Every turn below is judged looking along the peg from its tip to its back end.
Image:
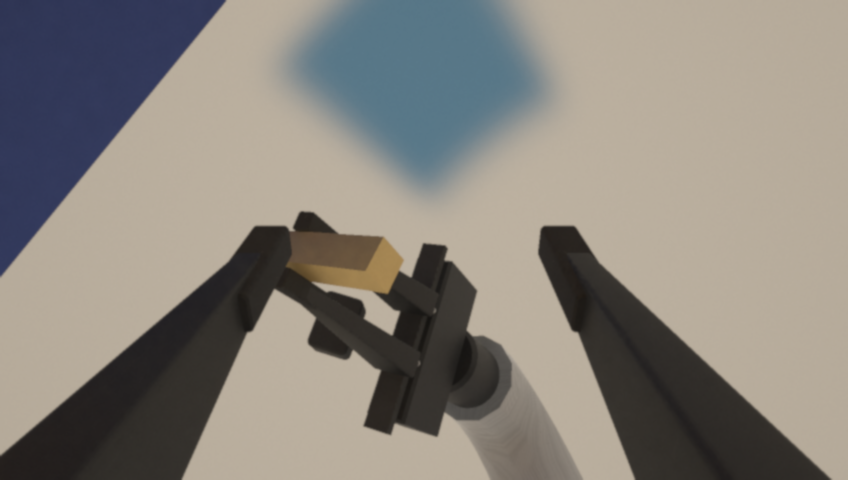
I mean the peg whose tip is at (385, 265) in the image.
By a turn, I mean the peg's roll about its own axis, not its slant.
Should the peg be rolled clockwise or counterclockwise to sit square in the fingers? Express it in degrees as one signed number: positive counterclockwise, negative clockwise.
+9

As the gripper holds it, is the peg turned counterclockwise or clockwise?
Clockwise
